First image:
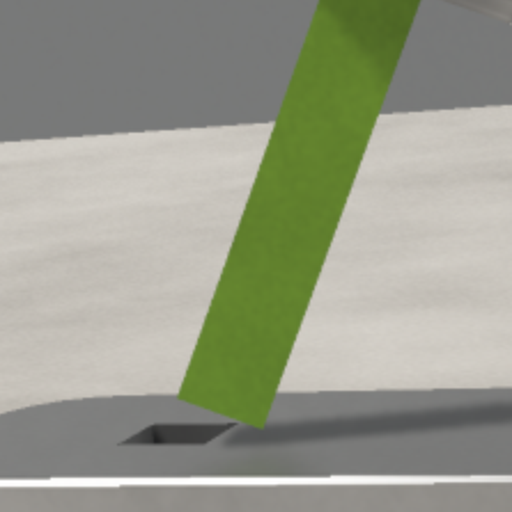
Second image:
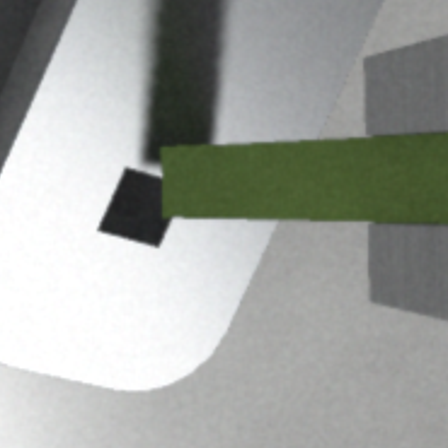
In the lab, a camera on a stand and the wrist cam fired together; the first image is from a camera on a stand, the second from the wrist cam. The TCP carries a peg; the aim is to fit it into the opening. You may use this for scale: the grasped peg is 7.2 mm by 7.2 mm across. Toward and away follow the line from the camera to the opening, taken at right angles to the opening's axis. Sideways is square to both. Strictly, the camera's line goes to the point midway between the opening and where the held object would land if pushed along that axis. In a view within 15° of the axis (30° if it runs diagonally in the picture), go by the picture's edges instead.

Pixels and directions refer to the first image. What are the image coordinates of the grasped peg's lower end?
[224, 400]
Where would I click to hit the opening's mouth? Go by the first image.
[178, 434]
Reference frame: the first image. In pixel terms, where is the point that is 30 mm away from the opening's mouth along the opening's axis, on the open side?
[141, 67]
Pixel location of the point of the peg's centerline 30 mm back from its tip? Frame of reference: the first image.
[350, 53]
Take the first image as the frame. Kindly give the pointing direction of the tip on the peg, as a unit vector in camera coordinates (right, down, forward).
[-0.30, 0.90, 0.32]
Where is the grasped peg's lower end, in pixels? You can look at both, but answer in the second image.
[192, 182]
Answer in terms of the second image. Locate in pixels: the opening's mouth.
[142, 207]
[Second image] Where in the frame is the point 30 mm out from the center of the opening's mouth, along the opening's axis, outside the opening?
[252, 350]
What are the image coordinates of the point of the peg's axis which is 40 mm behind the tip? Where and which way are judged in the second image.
[428, 178]
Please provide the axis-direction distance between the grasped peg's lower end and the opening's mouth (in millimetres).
3.2 mm
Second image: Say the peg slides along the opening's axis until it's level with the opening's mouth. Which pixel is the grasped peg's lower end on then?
[181, 169]
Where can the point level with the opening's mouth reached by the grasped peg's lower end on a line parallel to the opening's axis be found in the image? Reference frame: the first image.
[228, 439]
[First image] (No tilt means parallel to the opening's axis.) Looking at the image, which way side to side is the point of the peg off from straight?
Left
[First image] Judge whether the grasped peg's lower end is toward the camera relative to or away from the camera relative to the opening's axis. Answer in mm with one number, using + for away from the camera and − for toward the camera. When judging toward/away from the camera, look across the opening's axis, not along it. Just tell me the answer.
-4.1
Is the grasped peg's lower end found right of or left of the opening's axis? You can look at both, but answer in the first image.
right
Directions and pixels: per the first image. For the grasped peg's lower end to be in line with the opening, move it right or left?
left
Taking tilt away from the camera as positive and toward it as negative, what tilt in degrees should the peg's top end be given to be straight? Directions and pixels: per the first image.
+10°
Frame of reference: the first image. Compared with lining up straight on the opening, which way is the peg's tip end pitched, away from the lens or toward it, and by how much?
Away from the lens, 10°
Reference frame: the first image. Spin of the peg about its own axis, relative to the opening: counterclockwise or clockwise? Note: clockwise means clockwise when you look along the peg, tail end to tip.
counterclockwise
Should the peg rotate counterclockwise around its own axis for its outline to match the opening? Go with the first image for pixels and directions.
no
